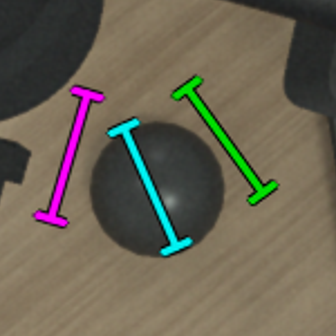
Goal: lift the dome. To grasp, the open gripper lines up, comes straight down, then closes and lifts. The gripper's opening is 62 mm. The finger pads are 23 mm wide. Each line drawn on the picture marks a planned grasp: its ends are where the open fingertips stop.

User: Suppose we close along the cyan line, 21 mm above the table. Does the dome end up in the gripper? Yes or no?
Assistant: No
